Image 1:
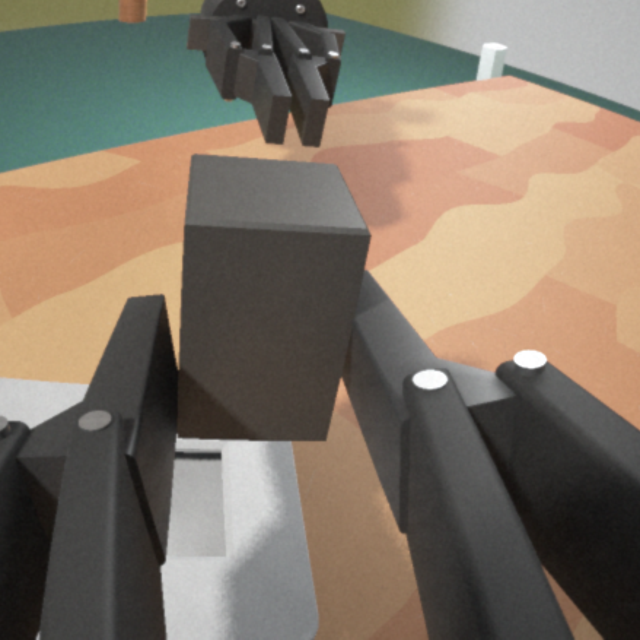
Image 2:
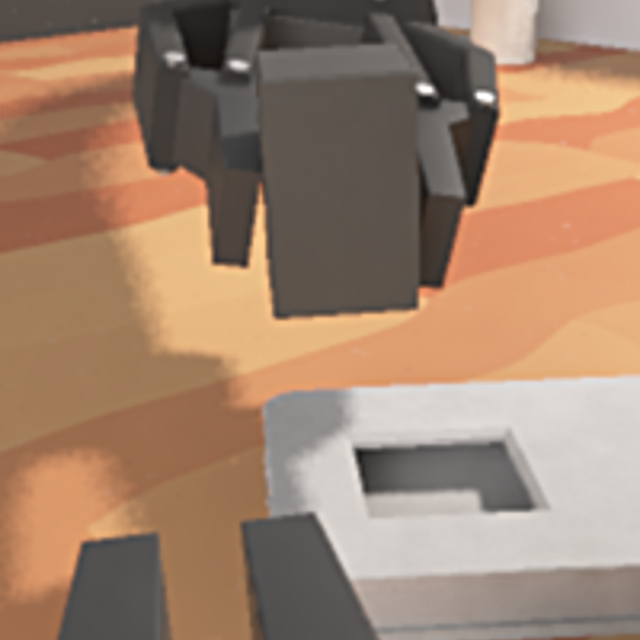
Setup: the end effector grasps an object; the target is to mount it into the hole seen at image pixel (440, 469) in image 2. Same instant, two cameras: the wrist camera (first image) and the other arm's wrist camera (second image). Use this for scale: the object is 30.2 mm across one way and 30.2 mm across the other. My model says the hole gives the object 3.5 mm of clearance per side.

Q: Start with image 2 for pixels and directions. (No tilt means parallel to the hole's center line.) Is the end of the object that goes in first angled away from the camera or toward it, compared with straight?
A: away
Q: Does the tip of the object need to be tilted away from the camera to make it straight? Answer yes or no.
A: no
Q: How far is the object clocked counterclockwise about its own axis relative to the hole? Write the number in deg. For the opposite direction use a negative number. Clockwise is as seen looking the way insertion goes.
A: 0
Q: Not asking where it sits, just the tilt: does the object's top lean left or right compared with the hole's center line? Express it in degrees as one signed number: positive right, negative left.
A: -1
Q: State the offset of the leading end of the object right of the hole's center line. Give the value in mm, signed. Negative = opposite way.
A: -22.9
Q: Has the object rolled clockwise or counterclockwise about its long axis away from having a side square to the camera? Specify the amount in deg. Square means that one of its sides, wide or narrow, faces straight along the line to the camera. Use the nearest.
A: counterclockwise, 5 degrees
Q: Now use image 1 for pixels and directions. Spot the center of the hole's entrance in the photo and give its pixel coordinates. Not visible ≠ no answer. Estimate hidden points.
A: (154, 495)
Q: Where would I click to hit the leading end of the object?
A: (247, 393)
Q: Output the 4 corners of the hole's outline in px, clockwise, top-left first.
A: (95, 441), (221, 445), (226, 553), (78, 547)
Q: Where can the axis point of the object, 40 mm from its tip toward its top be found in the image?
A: (266, 234)
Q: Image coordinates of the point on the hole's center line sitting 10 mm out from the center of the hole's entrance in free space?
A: (152, 472)
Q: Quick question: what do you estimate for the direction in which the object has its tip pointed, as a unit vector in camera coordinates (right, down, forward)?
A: [-0.12, 0.91, 0.40]
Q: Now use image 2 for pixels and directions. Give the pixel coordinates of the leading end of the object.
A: (339, 290)
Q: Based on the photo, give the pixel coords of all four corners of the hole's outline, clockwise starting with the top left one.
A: (351, 437), (503, 430), (541, 506), (368, 514)
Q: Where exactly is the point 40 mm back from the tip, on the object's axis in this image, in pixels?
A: (333, 107)
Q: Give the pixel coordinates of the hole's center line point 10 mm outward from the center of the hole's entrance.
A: (441, 430)
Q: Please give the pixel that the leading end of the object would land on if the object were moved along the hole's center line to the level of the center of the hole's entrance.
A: (340, 467)
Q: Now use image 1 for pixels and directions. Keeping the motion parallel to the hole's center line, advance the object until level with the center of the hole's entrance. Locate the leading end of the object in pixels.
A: (239, 505)
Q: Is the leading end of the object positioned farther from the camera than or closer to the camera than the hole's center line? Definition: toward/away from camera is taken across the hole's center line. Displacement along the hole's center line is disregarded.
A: closer
